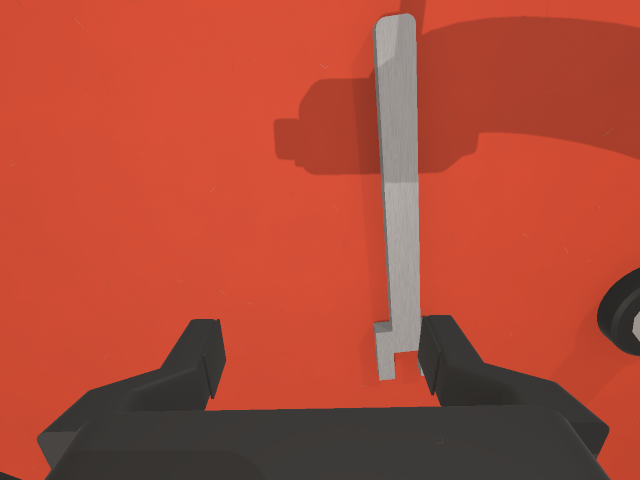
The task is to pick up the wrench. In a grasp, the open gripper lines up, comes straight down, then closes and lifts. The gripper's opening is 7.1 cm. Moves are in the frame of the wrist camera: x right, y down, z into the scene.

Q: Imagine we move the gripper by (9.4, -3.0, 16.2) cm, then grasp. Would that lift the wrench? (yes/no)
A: no

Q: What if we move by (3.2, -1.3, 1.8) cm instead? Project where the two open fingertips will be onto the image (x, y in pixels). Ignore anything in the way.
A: (311, 296) and (484, 293)
